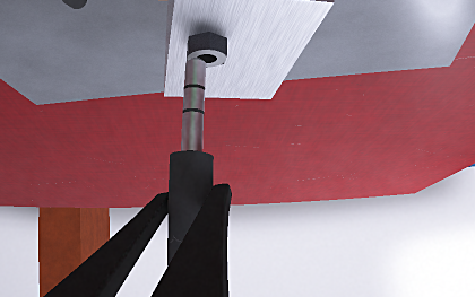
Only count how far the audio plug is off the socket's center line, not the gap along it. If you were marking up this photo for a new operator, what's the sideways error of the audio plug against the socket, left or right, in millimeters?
Left, 3.3 mm

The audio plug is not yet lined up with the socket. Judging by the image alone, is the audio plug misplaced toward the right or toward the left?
Toward the left

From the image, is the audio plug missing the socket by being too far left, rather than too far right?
Yes

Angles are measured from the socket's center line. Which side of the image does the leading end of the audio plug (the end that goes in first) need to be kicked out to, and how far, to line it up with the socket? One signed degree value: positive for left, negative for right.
3°

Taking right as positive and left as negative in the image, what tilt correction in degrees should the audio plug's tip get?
-3°

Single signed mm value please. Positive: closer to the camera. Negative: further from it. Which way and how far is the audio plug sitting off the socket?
2.0

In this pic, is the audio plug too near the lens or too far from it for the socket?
Too near

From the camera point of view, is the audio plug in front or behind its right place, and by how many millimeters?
In front, 2.0 mm
